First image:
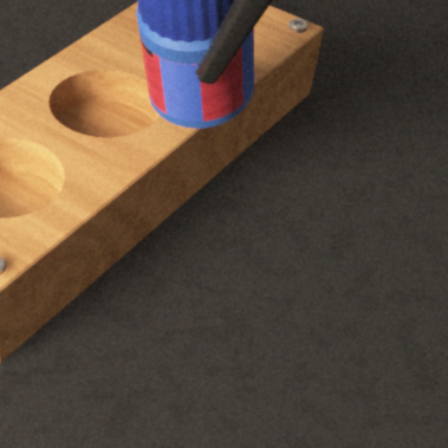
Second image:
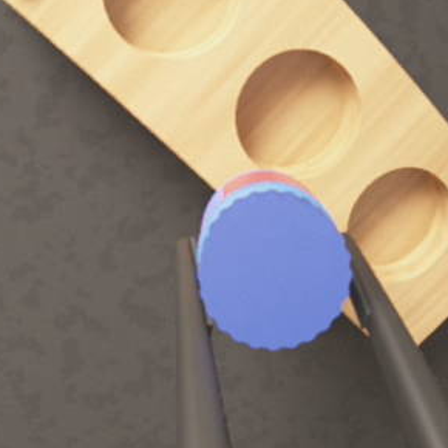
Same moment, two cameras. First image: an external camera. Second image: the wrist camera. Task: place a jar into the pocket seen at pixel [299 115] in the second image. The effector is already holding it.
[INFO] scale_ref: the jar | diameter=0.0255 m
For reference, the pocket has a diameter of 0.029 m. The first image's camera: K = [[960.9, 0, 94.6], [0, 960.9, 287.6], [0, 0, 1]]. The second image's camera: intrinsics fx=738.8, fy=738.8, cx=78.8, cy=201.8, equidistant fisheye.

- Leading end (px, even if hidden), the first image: [201, 92]
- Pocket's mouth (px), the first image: [105, 102]
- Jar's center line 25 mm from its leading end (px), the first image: [195, 16]
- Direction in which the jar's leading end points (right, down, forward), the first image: [0.15, 0.50, 0.86]
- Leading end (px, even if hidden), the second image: [263, 229]
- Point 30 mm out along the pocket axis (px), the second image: [349, 151]
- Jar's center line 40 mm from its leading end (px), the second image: [274, 273]
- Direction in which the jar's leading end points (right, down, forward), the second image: [0.20, -0.14, 0.97]
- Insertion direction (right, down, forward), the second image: [-0.02, -0.32, 0.95]
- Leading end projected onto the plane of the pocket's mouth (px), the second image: [252, 214]
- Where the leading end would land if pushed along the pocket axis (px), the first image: [197, 122]

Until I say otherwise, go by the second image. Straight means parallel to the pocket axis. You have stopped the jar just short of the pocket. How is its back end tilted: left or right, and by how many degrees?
Left, 12°

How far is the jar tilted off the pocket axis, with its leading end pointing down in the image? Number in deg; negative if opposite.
11

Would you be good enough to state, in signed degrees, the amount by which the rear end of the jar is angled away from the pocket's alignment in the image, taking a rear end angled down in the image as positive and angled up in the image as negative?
-11°

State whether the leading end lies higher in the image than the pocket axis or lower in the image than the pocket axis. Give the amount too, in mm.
Lower, 22.6 mm
